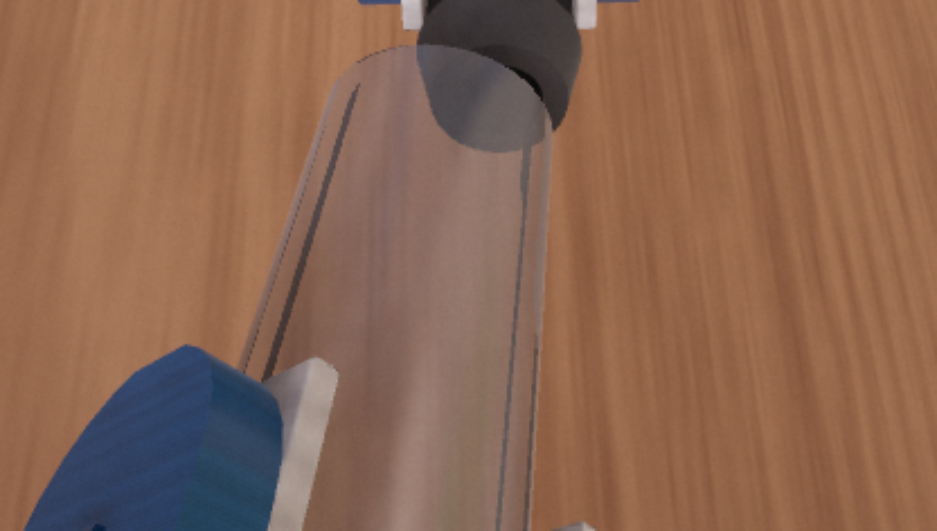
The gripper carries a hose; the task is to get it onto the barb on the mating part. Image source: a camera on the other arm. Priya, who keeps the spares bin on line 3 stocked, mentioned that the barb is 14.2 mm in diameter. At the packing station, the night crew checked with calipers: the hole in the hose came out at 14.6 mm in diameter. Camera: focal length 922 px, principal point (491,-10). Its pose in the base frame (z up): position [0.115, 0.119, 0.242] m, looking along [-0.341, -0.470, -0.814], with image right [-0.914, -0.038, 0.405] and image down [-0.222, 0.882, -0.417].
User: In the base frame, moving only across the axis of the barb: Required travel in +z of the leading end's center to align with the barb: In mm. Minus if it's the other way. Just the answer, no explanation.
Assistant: 2.5
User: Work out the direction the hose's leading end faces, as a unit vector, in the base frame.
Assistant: [-0.22, -0.91, -0.35]
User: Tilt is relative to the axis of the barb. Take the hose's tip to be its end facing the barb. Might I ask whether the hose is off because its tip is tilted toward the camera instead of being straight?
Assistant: Yes
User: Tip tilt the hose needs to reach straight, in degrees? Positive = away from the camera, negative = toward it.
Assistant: +5.1°
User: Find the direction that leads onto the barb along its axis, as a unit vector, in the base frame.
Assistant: [-0.18, -0.87, -0.46]
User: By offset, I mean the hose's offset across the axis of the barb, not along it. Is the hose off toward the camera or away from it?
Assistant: away
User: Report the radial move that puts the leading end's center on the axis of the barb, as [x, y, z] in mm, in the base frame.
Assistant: [-4.0, -0.5, 2.5]
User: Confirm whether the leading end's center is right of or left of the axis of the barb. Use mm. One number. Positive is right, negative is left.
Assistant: -4.7
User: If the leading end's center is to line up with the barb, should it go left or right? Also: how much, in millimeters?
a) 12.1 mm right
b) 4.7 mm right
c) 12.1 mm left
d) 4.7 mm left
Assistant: b
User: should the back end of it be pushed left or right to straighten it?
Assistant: right
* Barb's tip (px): (499,100)
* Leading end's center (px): (438,128)
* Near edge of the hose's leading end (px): (438,42)
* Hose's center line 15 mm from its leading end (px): (406,295)
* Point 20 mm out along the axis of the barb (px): (499,308)
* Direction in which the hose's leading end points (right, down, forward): [0.09, -0.60, 0.79]
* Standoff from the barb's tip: 2.6 mm
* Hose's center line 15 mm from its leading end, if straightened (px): (425,283)
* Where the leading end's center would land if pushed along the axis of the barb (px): (440,107)
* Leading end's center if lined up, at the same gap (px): (499,122)
